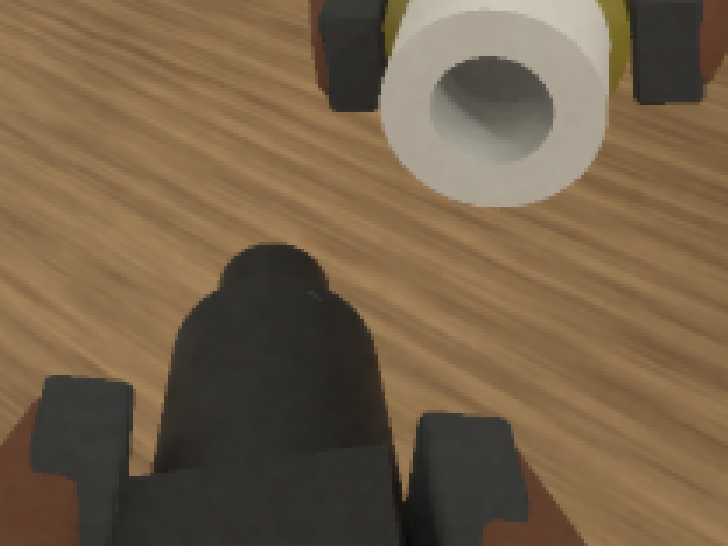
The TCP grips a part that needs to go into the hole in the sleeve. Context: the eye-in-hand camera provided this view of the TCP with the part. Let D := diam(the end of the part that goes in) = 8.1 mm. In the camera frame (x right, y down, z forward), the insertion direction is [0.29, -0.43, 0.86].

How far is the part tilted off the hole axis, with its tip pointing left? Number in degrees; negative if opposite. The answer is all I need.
+11

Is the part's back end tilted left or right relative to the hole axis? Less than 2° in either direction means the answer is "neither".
right

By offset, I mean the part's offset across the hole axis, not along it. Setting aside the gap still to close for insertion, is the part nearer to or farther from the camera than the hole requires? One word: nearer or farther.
farther

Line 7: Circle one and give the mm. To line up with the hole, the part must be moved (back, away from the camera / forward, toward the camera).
Forward, toward the camera, 14.1 mm

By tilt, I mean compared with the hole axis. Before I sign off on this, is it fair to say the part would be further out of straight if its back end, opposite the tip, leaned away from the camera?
No

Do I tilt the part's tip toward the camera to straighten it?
Yes.
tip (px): (273, 289)
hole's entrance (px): (491, 111)
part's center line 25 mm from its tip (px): (275, 502)
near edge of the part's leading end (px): (284, 243)
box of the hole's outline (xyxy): [429, 56, 554, 164]
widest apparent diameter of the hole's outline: 125 px
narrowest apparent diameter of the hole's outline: 107 px
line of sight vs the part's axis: 30°
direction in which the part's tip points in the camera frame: [0.09, -0.36, 0.93]
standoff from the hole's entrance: 9.3 mm
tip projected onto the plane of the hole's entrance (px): (297, 223)
